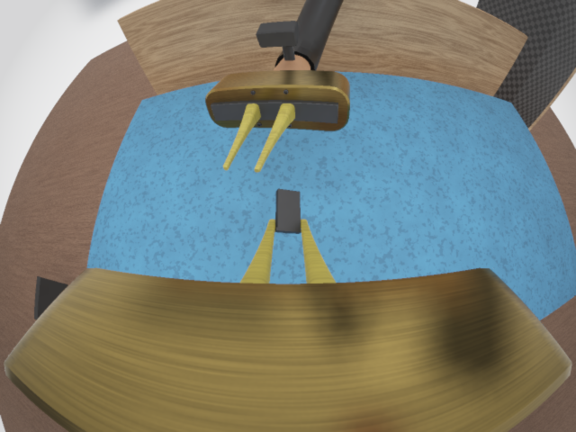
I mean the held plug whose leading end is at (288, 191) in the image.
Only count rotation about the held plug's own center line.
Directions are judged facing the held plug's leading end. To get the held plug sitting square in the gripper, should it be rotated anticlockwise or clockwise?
Clockwise

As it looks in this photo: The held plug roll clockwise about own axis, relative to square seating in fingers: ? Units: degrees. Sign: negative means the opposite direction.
19.7

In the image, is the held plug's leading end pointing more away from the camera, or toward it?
Away
